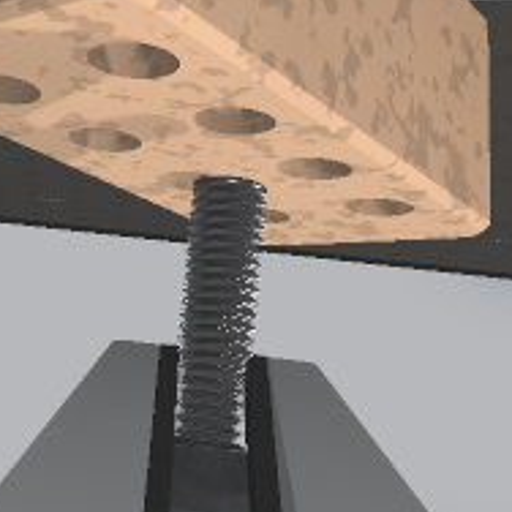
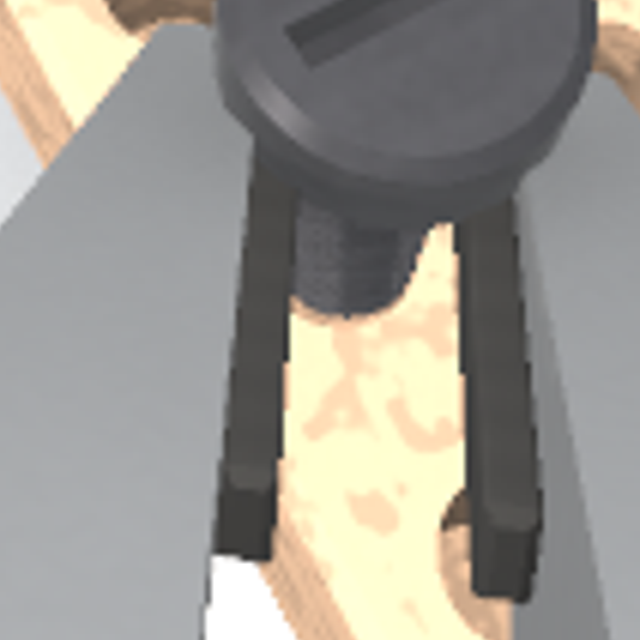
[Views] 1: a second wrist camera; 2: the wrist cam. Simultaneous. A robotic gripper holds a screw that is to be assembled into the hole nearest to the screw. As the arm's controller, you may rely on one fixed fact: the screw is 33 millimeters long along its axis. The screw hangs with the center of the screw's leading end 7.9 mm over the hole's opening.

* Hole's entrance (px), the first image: x=234, y=121
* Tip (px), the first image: x=230, y=184
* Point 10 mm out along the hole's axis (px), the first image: x=227, y=209
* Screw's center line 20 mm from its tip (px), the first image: x=211, y=378
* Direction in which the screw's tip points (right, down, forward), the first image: [0.14, -0.95, 0.26]
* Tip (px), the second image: x=341, y=245
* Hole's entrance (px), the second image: x=336, y=245
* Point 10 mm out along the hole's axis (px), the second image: x=346, y=192
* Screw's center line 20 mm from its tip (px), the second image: x=377, y=108
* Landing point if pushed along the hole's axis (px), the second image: x=333, y=284
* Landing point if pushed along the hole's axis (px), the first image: x=235, y=114
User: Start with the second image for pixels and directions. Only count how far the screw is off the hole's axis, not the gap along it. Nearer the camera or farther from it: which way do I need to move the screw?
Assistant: Farther from it.
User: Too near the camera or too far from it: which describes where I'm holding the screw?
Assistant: Too near the camera.
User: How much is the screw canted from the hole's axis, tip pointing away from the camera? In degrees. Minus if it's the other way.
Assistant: -2
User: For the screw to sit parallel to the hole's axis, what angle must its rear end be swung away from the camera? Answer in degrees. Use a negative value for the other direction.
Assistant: -2
